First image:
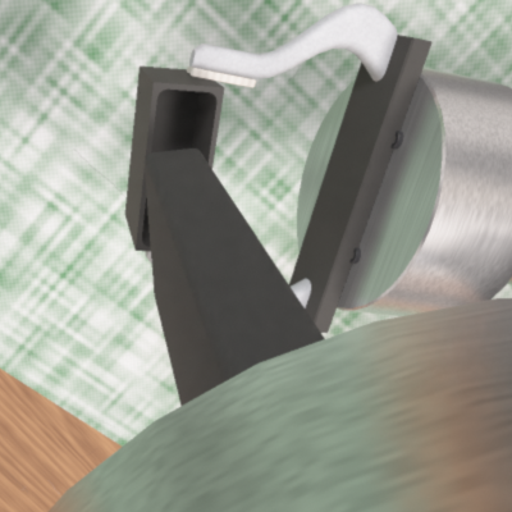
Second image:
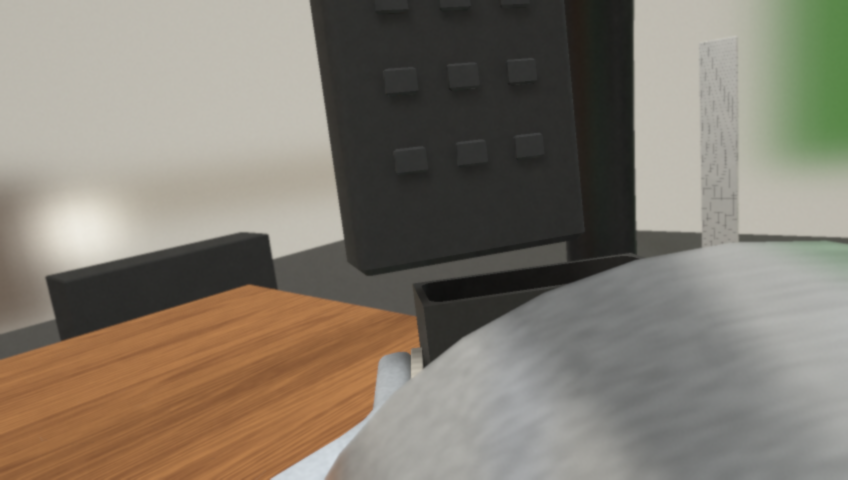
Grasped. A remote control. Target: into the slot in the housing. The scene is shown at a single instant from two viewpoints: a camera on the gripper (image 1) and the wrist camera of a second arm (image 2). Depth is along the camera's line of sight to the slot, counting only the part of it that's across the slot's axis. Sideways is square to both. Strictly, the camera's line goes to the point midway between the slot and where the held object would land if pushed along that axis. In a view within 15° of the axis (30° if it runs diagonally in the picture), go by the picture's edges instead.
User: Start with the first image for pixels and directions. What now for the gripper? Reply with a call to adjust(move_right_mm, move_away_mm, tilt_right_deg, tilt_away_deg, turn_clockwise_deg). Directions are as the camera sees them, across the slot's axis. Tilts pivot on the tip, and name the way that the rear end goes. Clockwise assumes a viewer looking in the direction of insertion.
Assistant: adjust(6.8, -10.6, 1, 0, 10)
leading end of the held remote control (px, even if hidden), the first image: (176, 227)
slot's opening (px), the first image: (177, 173)
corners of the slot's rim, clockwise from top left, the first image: (158, 88), (218, 92), (195, 249), (140, 246)
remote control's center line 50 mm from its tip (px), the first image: (209, 312)
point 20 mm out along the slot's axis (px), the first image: (191, 195)
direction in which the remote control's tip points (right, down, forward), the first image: [-0.04, -0.44, 0.90]
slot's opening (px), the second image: (538, 277)
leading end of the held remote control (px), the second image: (466, 253)
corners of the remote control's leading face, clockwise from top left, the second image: (354, 267), (546, 234), (579, 239), (367, 276)
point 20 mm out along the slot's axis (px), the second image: (528, 165)
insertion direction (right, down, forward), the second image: [0.12, 0.98, 0.15]
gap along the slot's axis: 6 mm
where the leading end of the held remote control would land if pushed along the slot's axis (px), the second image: (470, 286)
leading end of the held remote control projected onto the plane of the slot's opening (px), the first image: (172, 219)
